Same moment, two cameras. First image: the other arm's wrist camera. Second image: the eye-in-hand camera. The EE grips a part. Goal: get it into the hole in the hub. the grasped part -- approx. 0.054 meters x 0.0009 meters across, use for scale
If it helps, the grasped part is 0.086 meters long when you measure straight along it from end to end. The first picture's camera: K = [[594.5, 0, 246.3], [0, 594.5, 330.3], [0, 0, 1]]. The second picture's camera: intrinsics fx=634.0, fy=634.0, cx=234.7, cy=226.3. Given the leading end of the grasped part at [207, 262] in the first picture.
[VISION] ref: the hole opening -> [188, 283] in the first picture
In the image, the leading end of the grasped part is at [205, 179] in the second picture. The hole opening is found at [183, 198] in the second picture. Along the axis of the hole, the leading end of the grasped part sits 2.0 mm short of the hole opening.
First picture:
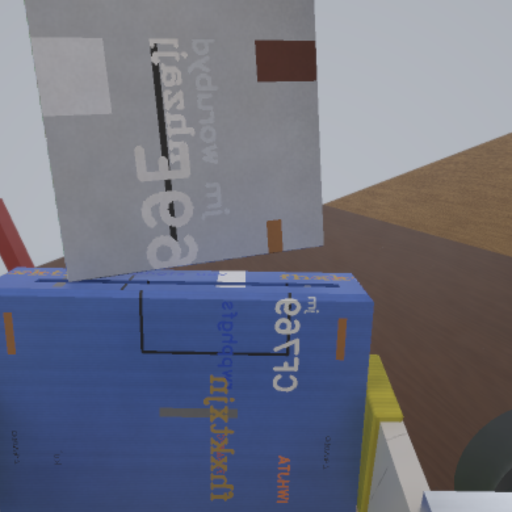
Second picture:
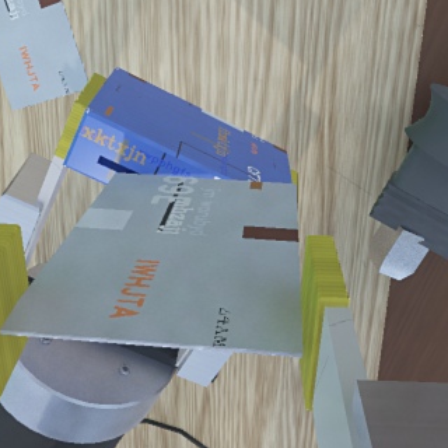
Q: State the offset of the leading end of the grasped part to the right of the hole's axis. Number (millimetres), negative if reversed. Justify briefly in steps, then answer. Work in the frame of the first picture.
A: Tip at [207, 262], hole at [188, 283]
Gap along the axis ≈ 2.0 mm
Pushed straight in, it lands at [207, 272]
Its miss has a component of 19.0 px to the right
Scale that way ≈ 5.21 px/mm
Offset = 19.0 / 5.21 = 3.6 mm
Answer: 3.6
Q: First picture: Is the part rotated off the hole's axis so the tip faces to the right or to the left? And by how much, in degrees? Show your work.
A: Tip at [207, 262]
30 mm back along its center line: [192, 102]
If it were straight, that would be at [206, 101]
The difference has a component of 14.4 px to the left
At about 5.43 px/mm, that's 14.4 / 5.43 = 2.7 mm
Its back end leans asin(2.7 / 30) = 5° that way, so its tip points to the right
Answer: 5 degrees right
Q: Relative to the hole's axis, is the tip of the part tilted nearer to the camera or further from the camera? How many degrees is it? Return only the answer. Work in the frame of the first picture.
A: 3 degrees nearer
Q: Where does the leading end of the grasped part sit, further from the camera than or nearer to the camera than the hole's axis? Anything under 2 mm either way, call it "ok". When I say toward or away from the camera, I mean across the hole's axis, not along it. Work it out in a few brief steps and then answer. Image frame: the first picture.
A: The first picture: tip at [207, 262], hole at [188, 283]
The second picture: tip at [205, 179], hole at [183, 198]
Let g be the gap along the axis, d the offset away from the first picture's camera, and s the offset to the right in the first picture
s ≈ 3.7 mm
In the first picture it looks 4.0 mm out along the axis: 0.97 g + 0.23 d = 4.0
In the second picture it looks -6.8 mm out along the axis: 0.44 g - 0.88 d + 0.17 s = -6.8
Solving: g = 1.9 mm, d = 9.4 mm
Answer: further
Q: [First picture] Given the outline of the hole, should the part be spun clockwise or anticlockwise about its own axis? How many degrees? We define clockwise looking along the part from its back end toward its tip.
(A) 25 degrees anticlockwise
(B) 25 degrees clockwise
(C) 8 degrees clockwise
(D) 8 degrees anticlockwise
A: B
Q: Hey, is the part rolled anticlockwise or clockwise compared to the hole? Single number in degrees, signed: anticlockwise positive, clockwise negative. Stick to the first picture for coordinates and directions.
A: 25
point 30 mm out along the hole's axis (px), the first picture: [185, 109]
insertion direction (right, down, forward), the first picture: [-0.02, 0.95, 0.31]
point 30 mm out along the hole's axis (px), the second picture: [174, 247]
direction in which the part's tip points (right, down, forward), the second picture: [0.07, -0.40, 0.91]
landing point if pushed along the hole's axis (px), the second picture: [205, 176]
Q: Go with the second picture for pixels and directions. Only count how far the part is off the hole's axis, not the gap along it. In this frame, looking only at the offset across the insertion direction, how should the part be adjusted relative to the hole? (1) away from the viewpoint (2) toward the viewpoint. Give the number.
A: 1
